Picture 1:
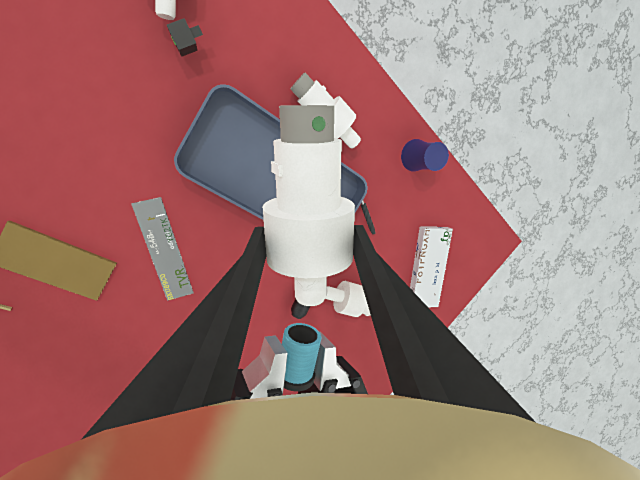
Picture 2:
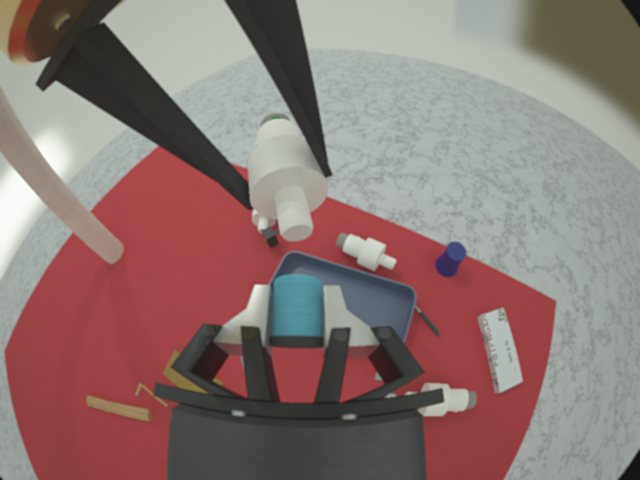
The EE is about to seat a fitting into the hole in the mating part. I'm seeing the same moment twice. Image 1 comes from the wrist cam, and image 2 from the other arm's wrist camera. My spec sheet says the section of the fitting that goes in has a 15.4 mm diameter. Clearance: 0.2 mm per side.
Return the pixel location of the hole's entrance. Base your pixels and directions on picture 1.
(302, 333)
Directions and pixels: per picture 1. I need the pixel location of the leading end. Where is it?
(310, 298)
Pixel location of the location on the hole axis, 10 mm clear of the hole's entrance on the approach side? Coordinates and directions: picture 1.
(306, 317)
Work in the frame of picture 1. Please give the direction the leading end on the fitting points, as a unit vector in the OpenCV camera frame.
[0.01, 0.92, 0.39]
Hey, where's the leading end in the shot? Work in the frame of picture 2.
(297, 233)
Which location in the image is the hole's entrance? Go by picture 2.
(297, 281)
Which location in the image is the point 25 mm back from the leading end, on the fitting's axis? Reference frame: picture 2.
(289, 192)
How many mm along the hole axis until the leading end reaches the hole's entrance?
22.5 mm
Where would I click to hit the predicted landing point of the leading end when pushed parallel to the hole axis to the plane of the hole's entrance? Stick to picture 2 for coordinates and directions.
(296, 280)
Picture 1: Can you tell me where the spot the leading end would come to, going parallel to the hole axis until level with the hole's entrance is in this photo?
(302, 335)
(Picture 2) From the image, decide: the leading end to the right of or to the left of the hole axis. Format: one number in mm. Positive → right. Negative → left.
-0.7
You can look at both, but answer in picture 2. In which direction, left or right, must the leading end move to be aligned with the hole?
right
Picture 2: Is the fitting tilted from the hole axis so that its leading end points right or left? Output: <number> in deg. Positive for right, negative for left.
11.6
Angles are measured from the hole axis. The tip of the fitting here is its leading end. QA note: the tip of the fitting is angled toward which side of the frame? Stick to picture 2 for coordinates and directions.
Right
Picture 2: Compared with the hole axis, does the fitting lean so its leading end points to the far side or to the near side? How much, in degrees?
2.4° to the near side
